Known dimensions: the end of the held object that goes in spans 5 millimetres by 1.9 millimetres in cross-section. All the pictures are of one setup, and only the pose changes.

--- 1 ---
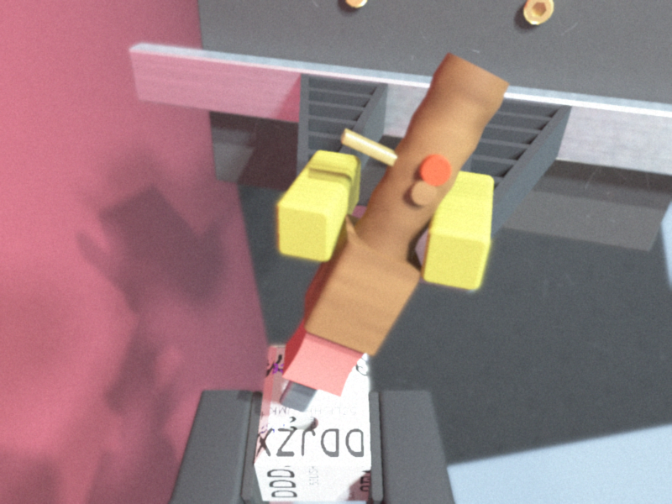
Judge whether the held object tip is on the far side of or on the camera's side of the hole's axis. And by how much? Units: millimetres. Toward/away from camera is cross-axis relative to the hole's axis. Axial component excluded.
1.0 mm to the camera's side
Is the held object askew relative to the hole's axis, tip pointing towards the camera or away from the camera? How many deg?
14.9° towards
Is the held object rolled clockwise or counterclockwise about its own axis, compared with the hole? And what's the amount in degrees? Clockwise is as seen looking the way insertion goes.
2.1° clockwise
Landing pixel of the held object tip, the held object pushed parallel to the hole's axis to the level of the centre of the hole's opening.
(295, 428)

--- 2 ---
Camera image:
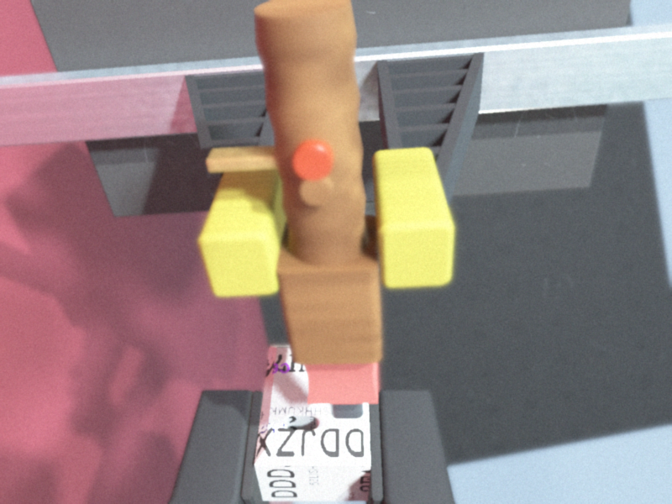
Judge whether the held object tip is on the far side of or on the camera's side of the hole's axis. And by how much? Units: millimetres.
5.5 mm to the camera's side
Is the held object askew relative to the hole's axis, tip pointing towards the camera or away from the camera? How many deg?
6.9° towards
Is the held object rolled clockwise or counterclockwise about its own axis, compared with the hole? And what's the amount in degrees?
2.0° clockwise
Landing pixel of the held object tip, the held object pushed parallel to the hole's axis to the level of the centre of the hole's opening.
(346, 450)

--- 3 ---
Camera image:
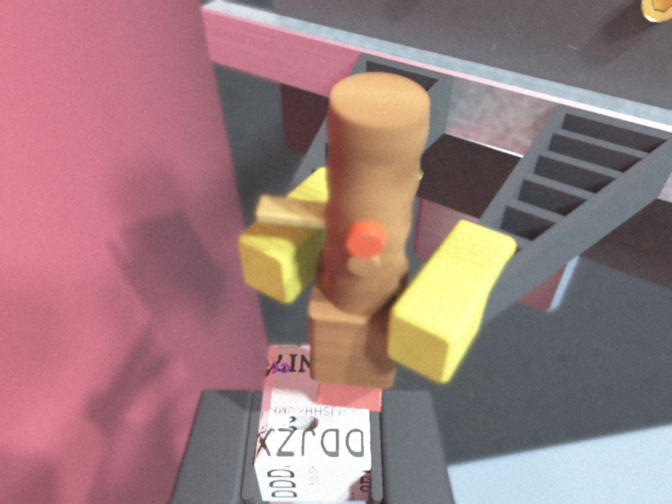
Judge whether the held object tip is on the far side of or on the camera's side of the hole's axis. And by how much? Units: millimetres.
0.9 mm to the camera's side
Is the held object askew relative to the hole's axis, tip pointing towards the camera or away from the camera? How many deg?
4.8° away
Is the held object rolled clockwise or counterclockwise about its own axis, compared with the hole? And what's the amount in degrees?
5.2° clockwise
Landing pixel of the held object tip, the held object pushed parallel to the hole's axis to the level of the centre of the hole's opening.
(347, 424)

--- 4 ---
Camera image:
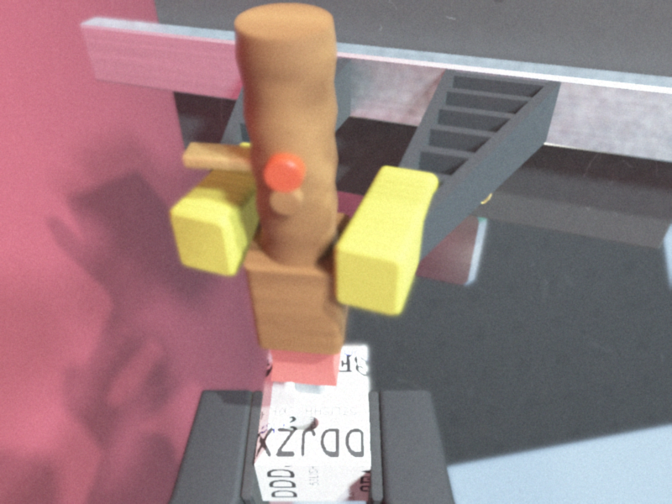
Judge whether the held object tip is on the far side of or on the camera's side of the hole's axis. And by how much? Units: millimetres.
0.3 mm to the camera's side
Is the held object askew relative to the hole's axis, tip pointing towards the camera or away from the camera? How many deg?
0.0°
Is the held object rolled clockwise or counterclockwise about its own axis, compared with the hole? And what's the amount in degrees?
6.1° clockwise
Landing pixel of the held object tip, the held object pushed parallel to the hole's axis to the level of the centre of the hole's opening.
(312, 422)

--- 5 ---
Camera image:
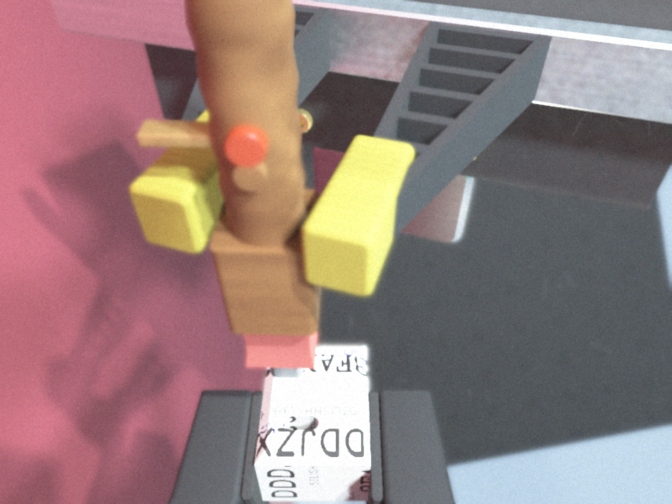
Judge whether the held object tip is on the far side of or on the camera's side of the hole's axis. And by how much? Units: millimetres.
0.9 mm to the far side
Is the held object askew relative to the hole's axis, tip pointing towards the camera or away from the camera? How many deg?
1.5° away
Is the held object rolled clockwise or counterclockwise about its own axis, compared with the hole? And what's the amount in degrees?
1.7° clockwise
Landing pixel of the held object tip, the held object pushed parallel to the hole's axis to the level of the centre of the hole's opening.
(292, 418)

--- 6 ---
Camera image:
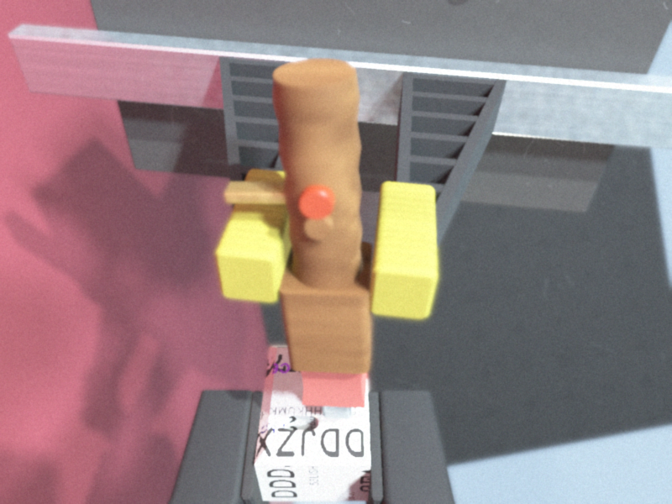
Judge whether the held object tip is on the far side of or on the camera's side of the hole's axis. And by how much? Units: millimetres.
1.2 mm to the camera's side
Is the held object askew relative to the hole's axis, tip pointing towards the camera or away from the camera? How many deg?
5.6° towards
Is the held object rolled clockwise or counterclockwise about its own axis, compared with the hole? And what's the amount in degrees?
4.8° clockwise
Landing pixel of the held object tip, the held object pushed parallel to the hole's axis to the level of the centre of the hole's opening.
(337, 426)

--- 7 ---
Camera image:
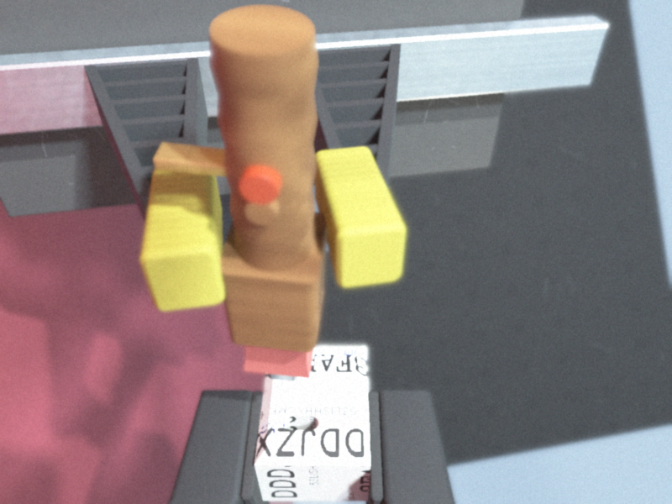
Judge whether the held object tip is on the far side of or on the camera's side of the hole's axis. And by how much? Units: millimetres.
2.2 mm to the far side
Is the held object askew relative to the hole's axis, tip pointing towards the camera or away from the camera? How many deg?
5.8° away
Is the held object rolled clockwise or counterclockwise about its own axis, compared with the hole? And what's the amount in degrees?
5.3° clockwise
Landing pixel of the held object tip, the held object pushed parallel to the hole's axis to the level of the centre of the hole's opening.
(287, 412)

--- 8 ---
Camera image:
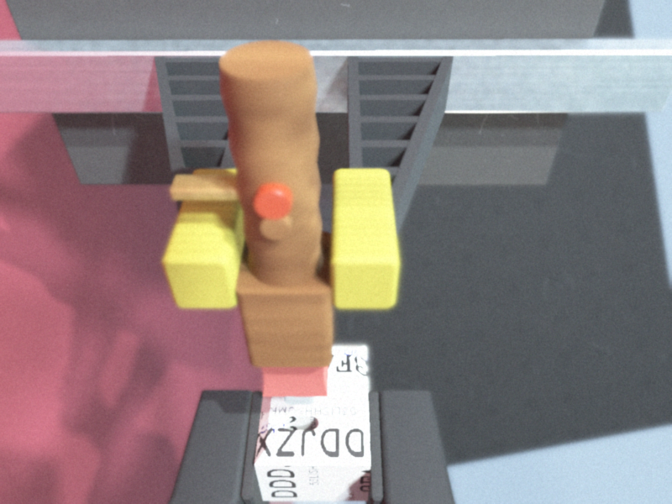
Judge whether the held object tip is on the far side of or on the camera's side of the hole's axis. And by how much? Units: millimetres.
0.0 mm
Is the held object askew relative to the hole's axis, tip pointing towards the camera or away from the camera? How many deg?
0.0°
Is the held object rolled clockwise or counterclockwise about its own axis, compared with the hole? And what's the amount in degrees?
0.0°
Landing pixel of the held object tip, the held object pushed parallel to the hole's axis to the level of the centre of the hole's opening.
(301, 422)
